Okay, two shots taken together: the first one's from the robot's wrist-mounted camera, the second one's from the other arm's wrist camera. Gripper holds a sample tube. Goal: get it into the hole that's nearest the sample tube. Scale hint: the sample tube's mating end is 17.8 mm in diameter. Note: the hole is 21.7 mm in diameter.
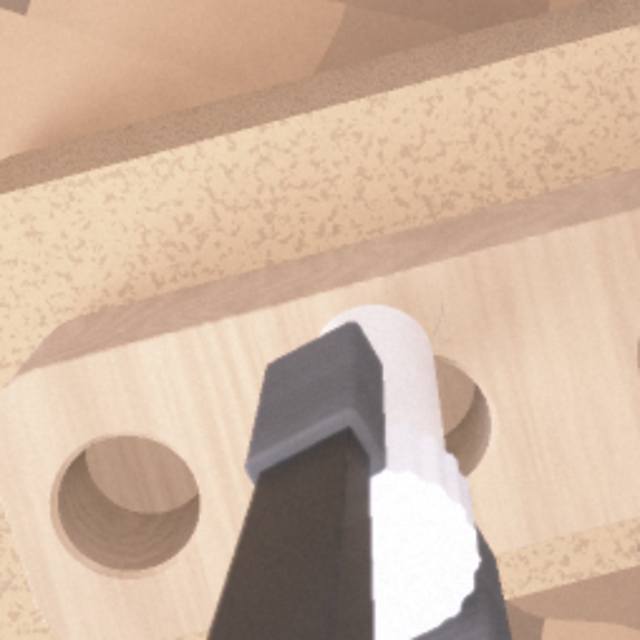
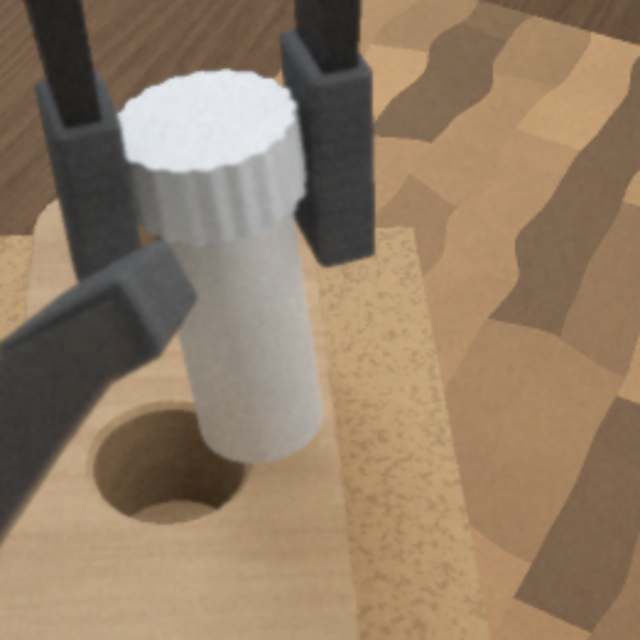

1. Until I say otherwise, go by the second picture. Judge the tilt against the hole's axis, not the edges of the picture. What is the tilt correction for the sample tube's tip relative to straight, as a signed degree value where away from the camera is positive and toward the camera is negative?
+4°
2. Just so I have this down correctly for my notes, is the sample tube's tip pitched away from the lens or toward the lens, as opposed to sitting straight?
Toward
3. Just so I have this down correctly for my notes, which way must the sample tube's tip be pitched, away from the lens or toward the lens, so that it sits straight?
Away
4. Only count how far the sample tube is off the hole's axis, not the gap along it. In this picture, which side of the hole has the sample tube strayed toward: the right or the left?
It has strayed toward the right.
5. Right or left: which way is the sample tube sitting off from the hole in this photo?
right
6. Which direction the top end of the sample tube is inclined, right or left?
It is inclined to the left.
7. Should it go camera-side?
Yes.
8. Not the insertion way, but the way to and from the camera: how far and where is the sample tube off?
3.9 mm too far from the camera
